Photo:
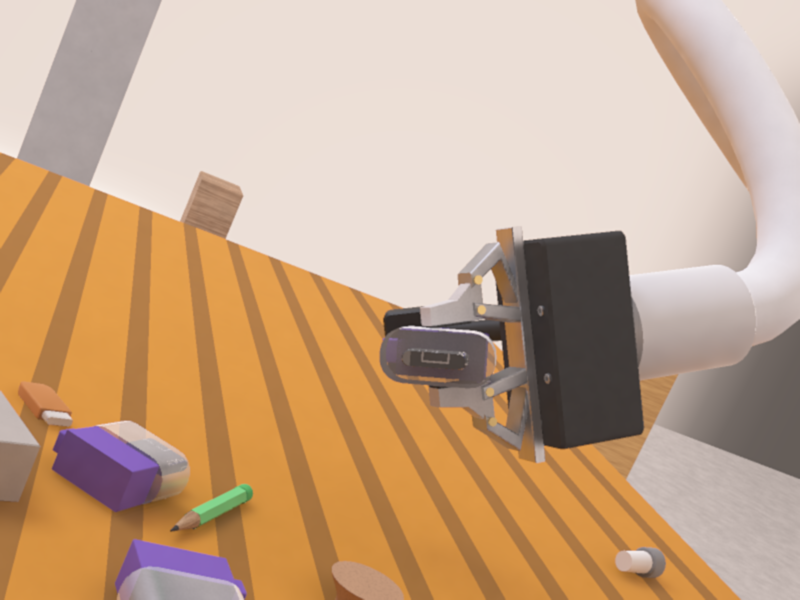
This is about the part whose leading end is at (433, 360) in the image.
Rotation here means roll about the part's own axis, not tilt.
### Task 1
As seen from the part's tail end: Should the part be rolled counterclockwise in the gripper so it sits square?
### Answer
no
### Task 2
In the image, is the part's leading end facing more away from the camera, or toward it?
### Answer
toward
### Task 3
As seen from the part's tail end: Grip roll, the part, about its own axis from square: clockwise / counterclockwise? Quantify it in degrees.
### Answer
10° counterclockwise
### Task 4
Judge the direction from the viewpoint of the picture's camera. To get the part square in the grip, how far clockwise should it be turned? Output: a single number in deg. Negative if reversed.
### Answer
-10
